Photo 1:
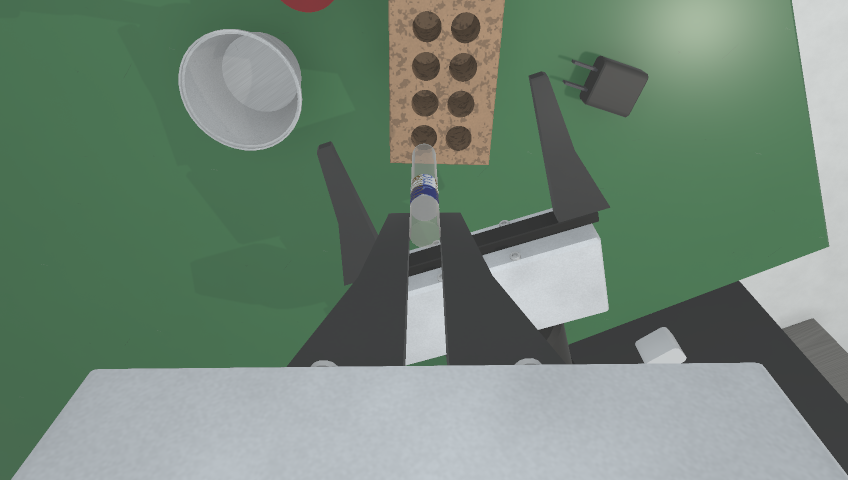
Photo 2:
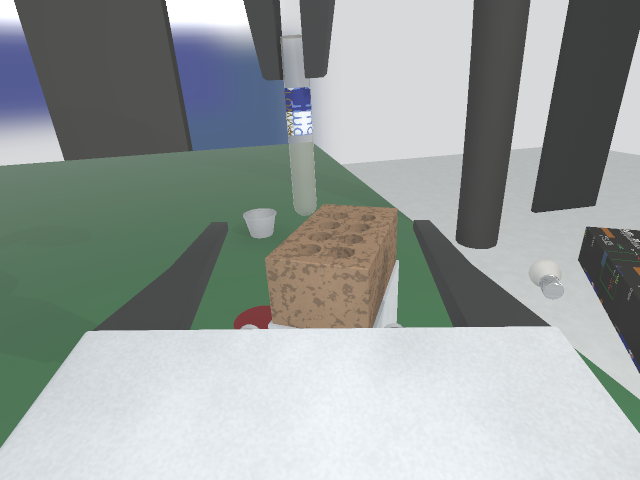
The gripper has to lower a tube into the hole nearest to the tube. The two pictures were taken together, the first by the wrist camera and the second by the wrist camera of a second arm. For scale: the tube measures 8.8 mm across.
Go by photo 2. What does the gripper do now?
It's lined up and straight, so slide it straight in.
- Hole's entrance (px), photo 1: (424, 137)
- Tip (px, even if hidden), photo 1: (424, 151)
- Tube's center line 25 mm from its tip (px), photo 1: (424, 179)
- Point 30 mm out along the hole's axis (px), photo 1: (424, 168)
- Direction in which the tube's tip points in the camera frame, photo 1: [0.00, -0.52, 0.85]
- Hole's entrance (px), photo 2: (308, 249)
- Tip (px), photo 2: (305, 215)
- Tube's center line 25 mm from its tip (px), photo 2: (301, 149)
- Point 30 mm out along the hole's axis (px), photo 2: (303, 175)
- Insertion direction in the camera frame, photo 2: [0.05, 0.92, 0.39]
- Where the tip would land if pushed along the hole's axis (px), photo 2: (308, 249)
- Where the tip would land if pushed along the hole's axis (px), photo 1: (423, 137)
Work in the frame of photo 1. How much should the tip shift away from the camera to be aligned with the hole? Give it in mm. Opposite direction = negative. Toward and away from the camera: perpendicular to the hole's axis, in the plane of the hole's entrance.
0.0
